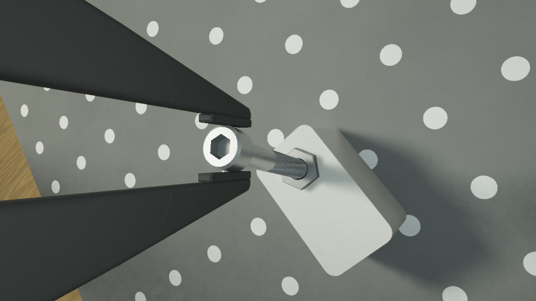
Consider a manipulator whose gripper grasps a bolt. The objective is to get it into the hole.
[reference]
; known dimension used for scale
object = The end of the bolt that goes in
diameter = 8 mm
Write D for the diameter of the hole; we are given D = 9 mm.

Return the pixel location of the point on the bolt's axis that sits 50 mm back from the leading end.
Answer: [233, 150]
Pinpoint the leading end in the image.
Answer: [298, 169]
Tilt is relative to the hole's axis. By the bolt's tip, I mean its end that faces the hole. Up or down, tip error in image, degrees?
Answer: Down 9°
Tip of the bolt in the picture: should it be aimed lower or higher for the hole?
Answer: higher
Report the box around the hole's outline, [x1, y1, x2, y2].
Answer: [287, 157, 307, 180]
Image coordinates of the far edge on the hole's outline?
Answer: [287, 170]
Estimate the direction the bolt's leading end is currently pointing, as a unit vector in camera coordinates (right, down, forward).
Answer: [0.44, 0.15, 0.89]
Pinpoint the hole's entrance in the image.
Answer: [297, 168]
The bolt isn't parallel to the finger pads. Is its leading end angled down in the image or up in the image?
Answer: down
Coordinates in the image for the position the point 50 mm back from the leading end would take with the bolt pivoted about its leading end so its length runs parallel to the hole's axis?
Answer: [229, 180]
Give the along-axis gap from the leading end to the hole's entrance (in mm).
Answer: 0.8 mm
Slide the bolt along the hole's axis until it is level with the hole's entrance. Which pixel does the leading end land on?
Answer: [298, 168]
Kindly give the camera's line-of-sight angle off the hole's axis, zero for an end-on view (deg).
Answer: 23°
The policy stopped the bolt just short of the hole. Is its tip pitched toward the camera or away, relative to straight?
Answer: Its tip is pitched away from the camera.
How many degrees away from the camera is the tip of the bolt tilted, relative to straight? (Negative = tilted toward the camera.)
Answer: 3°
